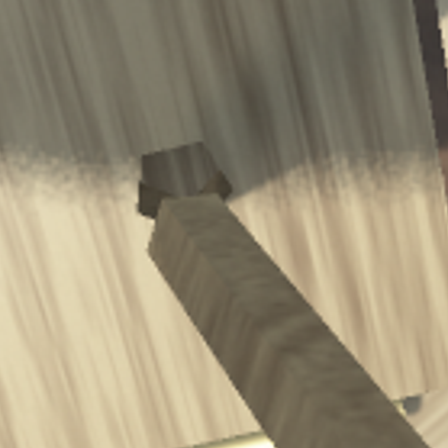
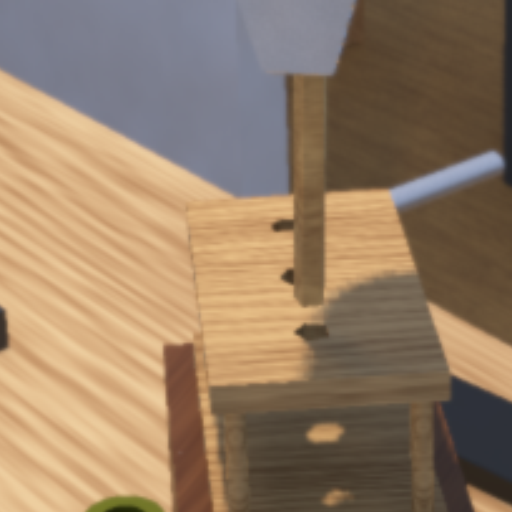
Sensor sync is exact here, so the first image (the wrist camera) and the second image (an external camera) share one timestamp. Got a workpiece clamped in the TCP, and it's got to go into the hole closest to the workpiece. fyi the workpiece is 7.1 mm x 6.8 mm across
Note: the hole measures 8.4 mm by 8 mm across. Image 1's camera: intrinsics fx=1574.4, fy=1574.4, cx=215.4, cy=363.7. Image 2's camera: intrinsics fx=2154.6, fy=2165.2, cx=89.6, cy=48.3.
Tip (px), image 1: x=190, y=233
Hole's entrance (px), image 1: x=181, y=187
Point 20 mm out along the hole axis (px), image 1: x=192, y=293
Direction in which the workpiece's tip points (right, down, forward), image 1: [-0.27, -0.41, 0.87]
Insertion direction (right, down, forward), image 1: [-0.06, -0.48, 0.88]
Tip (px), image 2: x=309, y=297
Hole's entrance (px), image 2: x=312, y=331
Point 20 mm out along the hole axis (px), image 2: x=309, y=252
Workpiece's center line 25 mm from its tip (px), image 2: x=310, y=210
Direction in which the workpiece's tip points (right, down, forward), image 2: [0.05, 0.83, 0.56]
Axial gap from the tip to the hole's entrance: 9 mm
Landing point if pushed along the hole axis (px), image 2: x=310, y=332
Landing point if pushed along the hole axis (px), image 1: x=185, y=190

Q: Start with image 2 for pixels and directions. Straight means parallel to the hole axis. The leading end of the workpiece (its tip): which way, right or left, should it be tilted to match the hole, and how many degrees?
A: Right, 2°

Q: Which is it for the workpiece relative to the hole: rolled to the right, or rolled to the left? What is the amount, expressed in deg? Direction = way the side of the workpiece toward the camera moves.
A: 13° left

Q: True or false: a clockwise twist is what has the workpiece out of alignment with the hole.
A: True

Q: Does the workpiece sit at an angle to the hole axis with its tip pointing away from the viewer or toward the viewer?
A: Away

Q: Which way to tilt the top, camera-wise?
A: Away from the camera.

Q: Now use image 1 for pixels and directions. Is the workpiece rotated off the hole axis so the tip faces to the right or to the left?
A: Left
